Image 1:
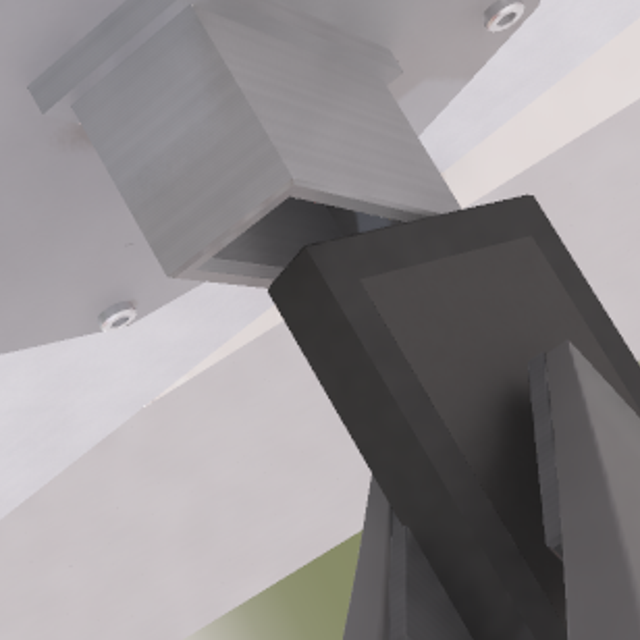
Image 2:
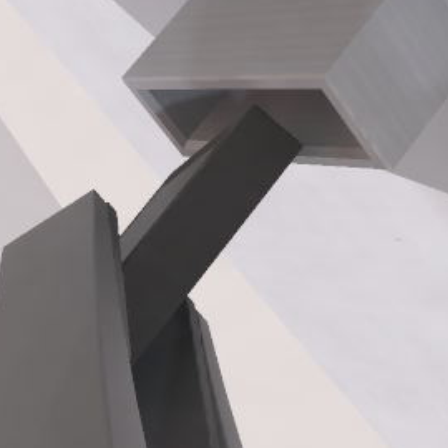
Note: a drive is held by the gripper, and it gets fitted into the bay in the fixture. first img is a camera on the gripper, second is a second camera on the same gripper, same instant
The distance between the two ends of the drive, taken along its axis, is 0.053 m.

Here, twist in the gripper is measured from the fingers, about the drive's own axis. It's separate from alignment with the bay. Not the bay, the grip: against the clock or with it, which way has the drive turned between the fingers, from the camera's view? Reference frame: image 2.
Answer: against
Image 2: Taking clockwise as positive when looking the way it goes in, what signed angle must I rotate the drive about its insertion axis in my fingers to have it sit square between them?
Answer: 25°
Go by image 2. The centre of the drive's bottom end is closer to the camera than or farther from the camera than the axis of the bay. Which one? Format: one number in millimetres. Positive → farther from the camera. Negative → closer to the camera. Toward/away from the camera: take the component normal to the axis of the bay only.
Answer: 7.3
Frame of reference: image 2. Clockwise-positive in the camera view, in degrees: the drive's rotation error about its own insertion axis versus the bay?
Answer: -25°
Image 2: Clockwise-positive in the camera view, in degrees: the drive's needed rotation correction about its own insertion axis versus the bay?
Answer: 25°
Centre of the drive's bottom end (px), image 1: (405, 237)
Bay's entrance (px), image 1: (334, 249)
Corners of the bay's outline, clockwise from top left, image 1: (207, 264), (286, 203), (441, 235), (373, 286)
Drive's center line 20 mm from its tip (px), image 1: (503, 400)
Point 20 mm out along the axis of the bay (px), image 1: (432, 415)
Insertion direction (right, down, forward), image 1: [-0.50, -0.84, 0.21]
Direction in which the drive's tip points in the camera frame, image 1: [-0.50, -0.84, 0.21]
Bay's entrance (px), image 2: (244, 122)
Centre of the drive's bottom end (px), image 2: (233, 159)
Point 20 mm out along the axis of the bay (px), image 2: (151, 237)
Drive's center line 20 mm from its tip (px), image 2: (143, 271)
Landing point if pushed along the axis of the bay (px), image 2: (240, 149)
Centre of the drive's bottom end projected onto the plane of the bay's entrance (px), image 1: (397, 223)
